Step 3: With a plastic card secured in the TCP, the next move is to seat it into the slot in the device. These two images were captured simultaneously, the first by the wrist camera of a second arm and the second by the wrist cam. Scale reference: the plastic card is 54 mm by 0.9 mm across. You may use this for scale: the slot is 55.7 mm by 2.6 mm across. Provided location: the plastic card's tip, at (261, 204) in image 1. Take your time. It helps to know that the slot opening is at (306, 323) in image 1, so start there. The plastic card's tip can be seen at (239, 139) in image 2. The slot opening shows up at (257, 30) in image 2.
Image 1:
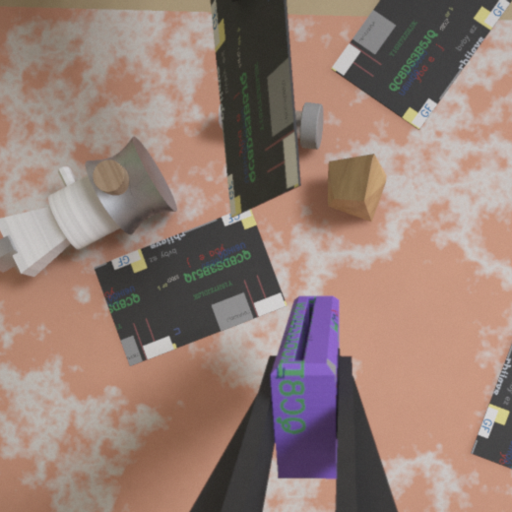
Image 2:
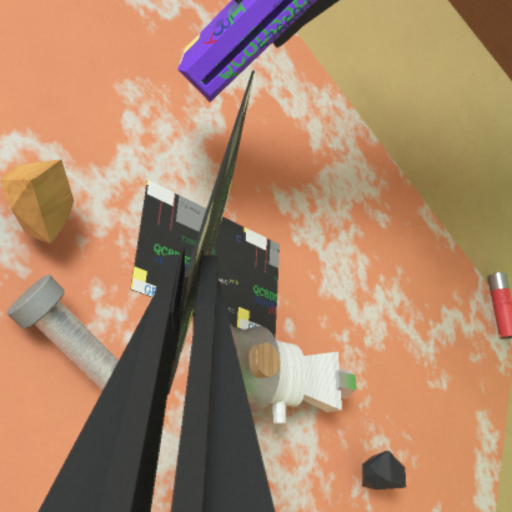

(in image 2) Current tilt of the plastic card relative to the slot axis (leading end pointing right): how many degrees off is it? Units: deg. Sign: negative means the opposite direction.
10
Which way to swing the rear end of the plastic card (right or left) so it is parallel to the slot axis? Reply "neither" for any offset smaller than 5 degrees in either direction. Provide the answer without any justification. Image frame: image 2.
Right
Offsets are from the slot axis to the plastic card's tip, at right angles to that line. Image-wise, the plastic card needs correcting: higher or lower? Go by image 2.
Higher
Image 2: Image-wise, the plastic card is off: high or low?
Low
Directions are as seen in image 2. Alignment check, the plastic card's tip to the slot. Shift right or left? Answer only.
Right
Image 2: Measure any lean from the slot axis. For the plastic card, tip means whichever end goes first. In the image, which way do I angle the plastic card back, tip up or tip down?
Tip down
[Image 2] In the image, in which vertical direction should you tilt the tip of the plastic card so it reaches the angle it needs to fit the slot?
Down
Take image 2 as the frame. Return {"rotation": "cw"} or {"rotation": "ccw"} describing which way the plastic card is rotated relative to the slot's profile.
{"rotation": "ccw"}
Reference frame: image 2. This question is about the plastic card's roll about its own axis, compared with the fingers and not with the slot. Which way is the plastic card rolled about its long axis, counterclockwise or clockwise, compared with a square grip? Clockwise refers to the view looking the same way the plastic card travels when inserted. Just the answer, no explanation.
Clockwise
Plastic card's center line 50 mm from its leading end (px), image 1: (247, 48)
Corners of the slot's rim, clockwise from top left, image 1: (308, 297), (315, 297), (303, 360), (294, 360)
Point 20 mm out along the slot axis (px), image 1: (304, 263)
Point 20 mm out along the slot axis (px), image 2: (258, 43)
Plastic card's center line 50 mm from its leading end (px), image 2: (207, 242)
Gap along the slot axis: 35 mm
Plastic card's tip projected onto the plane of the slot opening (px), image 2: (240, 107)
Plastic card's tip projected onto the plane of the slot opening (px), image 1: (267, 300)
